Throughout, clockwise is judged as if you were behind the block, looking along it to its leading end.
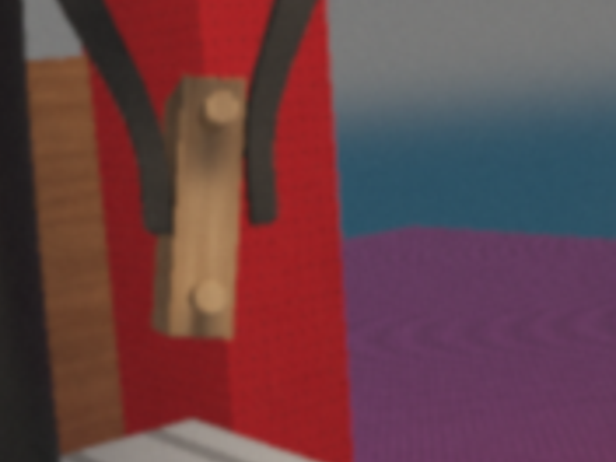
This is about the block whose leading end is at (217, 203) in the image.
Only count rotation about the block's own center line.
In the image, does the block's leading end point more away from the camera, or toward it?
toward

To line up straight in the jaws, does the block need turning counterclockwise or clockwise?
clockwise

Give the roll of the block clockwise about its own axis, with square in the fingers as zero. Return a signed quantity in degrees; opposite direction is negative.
-9
